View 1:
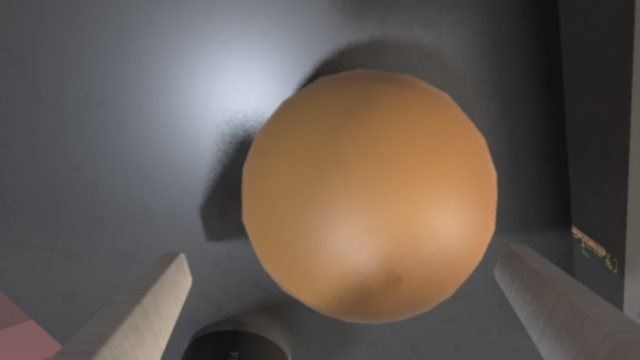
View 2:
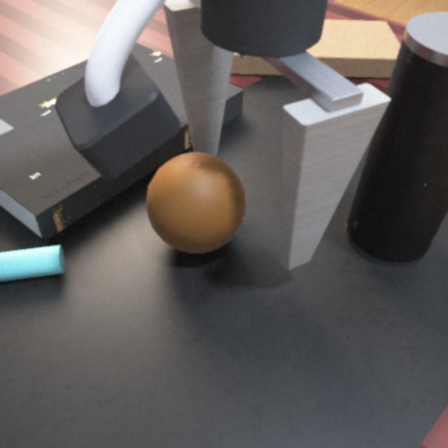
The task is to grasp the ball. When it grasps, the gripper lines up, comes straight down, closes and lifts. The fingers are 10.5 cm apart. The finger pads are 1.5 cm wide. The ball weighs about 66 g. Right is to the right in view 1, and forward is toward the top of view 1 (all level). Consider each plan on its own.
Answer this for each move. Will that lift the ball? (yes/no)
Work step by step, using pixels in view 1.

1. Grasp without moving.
Open fingertips: [188, 266] and [497, 259]
Their height above the table: 1.9 cm
Way in: clear.
The fingers overlap it by 2.6 cm from their tips.
They only catch its edge, so the first finger pushes it aside.
Answer: no

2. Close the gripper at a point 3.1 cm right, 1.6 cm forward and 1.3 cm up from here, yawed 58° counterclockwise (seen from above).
Open fingertips: [354, 353] and [633, 76]
Their height above the table: 3.2 cm
Way in: clear.
The fingers overlap it by 1.5 cm from their tips.
They only catch its edge, so the first finger pushes it aside.
Answer: no

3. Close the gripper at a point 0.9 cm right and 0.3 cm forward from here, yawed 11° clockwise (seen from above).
Open fingertips: [211, 235] and [517, 276]
Their height above the table: 1.9 cm
Way in: clear.
The fingers overlap it by 3.1 cm from their tips.
They meet a corner or a slope.
That's too steep for friction to hold.
Answer: no
